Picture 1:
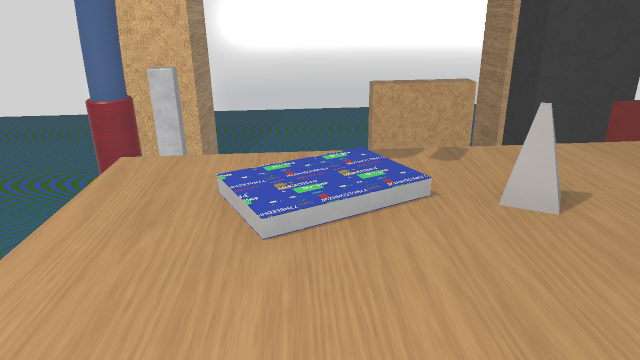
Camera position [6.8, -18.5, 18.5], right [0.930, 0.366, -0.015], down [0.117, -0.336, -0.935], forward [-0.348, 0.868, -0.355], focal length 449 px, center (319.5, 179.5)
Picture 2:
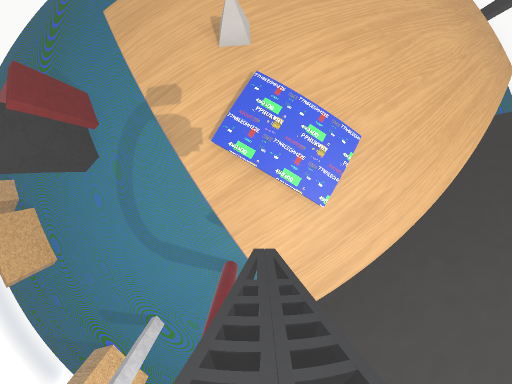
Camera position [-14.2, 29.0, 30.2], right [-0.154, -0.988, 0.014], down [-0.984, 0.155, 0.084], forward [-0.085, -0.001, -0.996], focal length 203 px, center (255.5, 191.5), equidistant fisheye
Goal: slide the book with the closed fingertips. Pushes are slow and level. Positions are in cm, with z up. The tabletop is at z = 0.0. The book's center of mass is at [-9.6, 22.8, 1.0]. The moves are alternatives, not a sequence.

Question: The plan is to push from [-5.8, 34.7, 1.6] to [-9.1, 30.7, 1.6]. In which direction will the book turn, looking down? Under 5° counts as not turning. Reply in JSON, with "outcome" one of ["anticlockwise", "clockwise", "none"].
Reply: {"outcome": "anticlockwise"}

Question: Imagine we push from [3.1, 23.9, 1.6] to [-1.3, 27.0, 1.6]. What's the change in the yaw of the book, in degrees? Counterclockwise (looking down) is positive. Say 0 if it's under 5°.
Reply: 13

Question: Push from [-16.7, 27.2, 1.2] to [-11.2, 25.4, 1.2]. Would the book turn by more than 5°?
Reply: Yes

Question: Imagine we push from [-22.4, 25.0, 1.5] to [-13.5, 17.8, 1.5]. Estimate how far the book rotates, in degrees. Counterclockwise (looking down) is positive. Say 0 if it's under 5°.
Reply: 28
